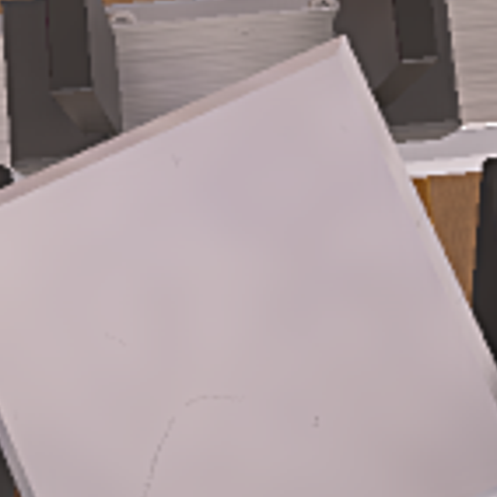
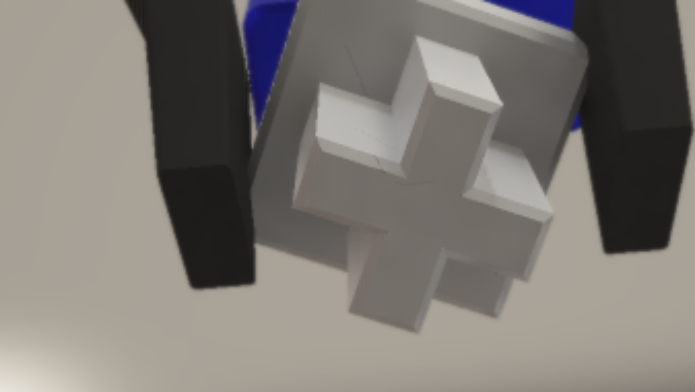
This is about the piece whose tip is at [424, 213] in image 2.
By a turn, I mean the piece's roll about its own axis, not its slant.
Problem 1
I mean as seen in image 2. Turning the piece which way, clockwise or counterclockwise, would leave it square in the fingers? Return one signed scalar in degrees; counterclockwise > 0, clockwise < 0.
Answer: 23
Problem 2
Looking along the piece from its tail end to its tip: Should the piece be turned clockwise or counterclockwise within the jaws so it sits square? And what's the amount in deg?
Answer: 23° clockwise
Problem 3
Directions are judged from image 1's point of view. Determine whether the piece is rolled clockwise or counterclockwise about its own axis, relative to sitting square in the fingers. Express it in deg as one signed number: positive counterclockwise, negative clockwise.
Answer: 23
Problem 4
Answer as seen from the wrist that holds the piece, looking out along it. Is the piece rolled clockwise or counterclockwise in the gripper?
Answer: Counterclockwise
